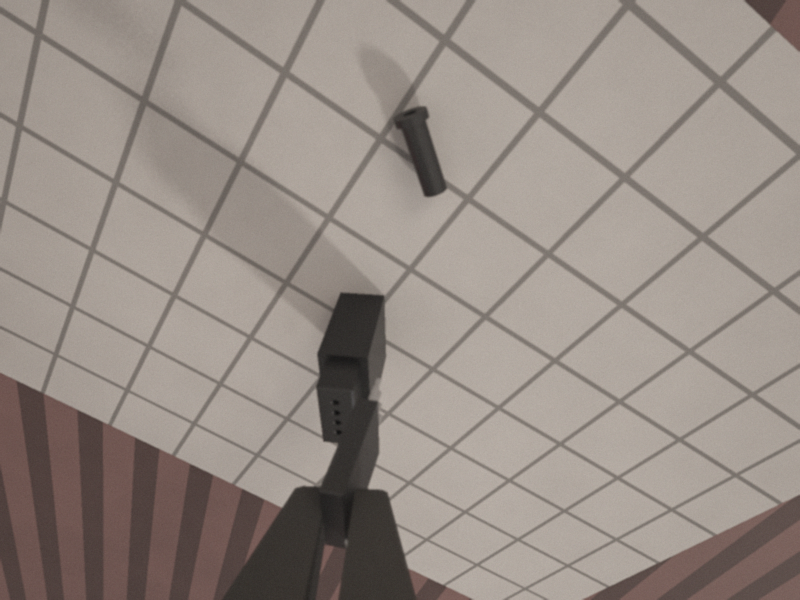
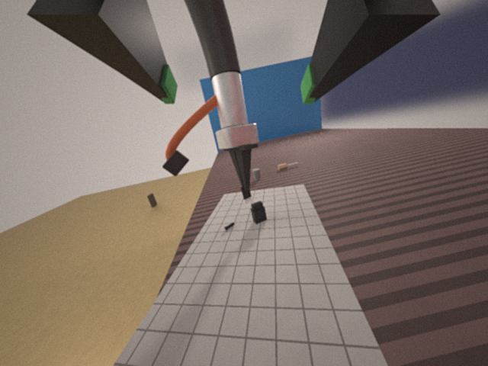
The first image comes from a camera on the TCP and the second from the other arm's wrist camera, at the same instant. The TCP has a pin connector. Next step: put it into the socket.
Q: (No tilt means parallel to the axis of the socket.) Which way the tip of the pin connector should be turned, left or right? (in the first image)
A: It should be turned to the left.

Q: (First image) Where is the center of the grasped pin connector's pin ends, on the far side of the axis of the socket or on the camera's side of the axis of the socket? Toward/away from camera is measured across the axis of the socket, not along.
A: camera's side

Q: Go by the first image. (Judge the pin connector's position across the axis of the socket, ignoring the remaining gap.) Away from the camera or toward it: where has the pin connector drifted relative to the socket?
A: Toward it

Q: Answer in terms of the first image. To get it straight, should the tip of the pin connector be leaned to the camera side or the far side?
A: Lean it 3.3° to the camera side.
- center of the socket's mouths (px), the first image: [337, 418]
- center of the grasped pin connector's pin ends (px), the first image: [379, 398]
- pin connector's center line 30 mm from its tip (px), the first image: [340, 504]
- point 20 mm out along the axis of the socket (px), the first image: [316, 486]
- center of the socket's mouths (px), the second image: [256, 203]
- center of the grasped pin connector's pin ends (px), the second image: [248, 202]
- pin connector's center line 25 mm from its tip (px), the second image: [245, 190]
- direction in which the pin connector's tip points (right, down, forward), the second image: [0.23, 0.88, 0.42]
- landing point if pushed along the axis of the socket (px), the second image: [249, 203]
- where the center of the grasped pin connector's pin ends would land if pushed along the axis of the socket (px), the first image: [380, 391]

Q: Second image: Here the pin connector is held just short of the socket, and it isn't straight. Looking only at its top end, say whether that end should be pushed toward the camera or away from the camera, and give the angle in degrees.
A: Away from the camera, 6.1°
